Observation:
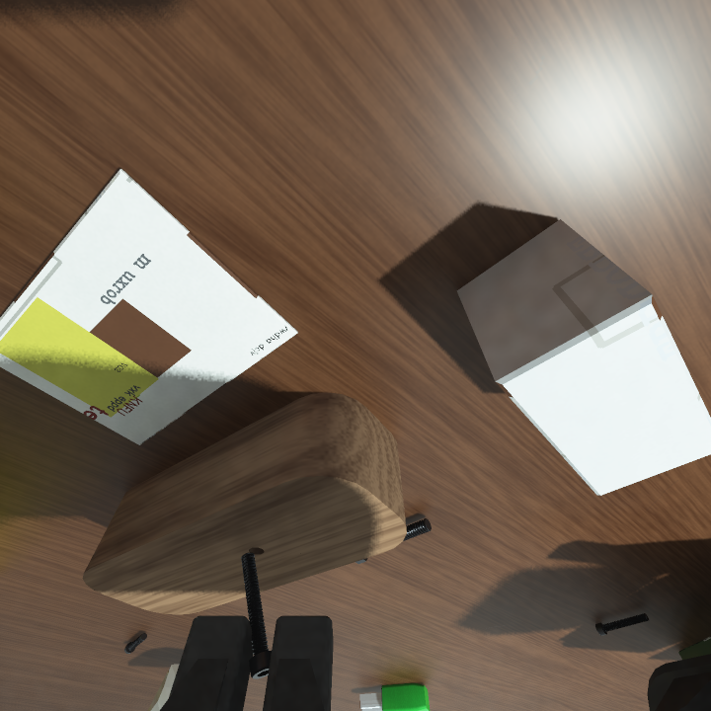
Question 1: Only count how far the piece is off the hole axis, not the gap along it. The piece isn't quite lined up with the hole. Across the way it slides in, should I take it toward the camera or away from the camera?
away
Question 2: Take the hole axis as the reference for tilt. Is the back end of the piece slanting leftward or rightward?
It slants rightward.
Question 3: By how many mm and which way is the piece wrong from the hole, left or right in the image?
1.7 mm left
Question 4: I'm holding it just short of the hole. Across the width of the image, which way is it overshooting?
To the left.
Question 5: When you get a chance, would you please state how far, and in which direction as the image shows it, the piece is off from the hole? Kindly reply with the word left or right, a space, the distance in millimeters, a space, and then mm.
left 1.7 mm
